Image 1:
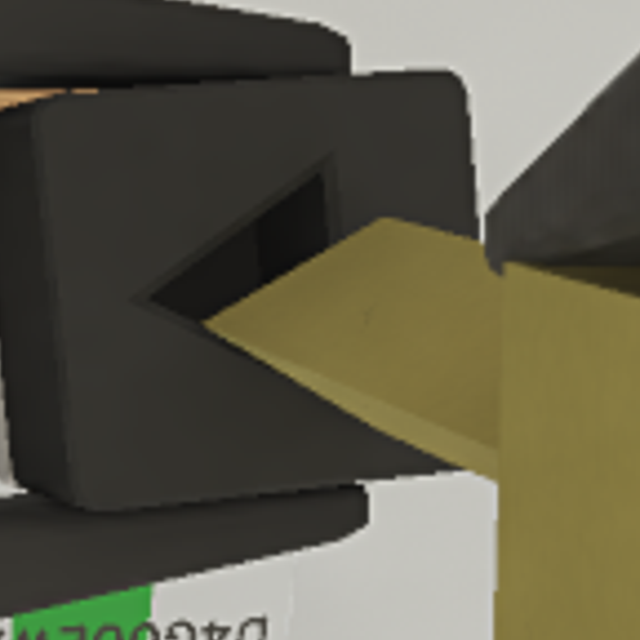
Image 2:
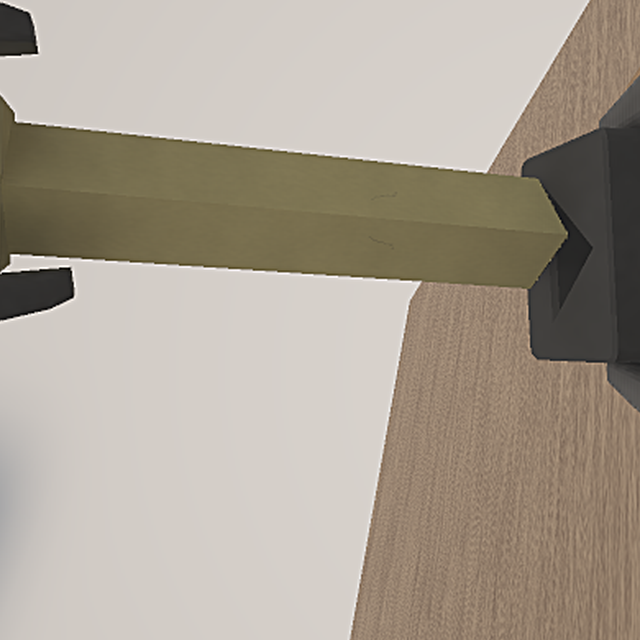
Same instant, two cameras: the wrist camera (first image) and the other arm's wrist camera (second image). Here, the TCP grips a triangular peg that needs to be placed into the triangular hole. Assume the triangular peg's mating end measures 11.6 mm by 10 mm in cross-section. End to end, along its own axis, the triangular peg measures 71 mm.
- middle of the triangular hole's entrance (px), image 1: (274, 287)
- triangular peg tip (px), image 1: (320, 323)
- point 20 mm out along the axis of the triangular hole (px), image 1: (388, 287)
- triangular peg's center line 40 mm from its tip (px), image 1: (589, 424)
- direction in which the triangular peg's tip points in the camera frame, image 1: [-0.37, -0.22, 0.90]
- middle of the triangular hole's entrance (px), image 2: (562, 253)
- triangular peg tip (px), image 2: (548, 234)
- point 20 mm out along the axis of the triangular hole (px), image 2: (364, 258)
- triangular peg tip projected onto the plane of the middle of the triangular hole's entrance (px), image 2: (554, 234)
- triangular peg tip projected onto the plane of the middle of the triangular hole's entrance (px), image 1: (316, 323)

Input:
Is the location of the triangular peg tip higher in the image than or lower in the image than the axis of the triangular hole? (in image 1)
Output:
lower

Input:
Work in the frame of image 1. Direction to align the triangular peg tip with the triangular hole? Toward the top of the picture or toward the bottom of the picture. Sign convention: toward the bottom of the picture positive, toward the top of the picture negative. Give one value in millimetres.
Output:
-1.9

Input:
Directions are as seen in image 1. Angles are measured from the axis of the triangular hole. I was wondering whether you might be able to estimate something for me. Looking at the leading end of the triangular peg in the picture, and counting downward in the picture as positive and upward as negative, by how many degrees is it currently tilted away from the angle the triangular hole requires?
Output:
-6°

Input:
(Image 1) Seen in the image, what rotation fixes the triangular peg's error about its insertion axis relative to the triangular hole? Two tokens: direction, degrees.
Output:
anticlockwise 5

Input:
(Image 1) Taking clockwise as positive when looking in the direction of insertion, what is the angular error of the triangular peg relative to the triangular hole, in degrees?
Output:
5°

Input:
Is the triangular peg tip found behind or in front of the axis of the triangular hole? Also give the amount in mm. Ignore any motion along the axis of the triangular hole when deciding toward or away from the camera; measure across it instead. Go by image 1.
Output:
behind, 2.4 mm

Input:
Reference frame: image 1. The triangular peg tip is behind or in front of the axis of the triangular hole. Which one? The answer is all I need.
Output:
behind

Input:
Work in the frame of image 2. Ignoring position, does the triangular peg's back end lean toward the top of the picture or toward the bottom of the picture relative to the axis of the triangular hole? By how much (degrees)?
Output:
up, 6 degrees

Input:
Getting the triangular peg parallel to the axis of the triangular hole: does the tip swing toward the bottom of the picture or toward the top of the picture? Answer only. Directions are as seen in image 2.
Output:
up
